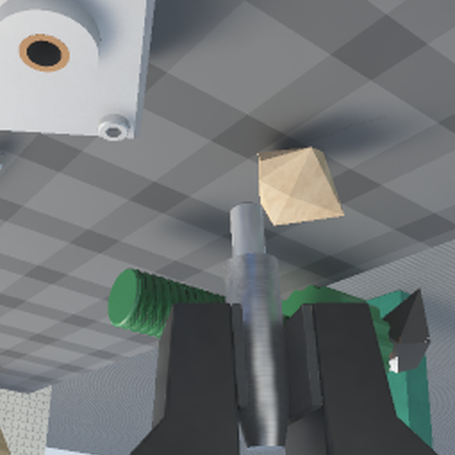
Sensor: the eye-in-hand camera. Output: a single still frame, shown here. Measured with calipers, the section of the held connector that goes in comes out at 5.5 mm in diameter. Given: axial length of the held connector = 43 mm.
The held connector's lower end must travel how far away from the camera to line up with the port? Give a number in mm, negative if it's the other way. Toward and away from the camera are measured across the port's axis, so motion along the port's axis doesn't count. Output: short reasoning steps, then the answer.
Tip at [245, 206], port at [44, 53]
Gap along the axis ≈ 18.7 mm
Pushed straight in, it lands at [246, 117]
Its miss has a component of 57.4 px further from the camera
Scale that way ≈ 3.9 px/mm
Offset = 57.4 / 3.9 = 14.7 mm
Answer: -14.7
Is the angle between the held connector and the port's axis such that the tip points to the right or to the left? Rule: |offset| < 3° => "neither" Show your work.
Tip at [245, 206]
30 mm back along its center line: [258, 371]
If it were straight, that would be at [244, 370]
The difference has a component of 15.4 px to the right
At about 6.24 px/mm, that's 15.4 / 6.24 = 2.5 mm
Its back end leans asin(2.5 / 30) = 5° that way, so its tip points to the left
Answer: Left
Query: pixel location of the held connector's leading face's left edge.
[234, 207]
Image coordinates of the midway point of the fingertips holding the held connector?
[254, 324]
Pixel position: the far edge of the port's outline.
[46, 66]
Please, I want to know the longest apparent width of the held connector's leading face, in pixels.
22
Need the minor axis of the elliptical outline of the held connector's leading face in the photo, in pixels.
10
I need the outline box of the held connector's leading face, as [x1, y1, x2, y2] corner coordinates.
[234, 201, 256, 212]
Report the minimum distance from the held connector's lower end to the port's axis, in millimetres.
39.0
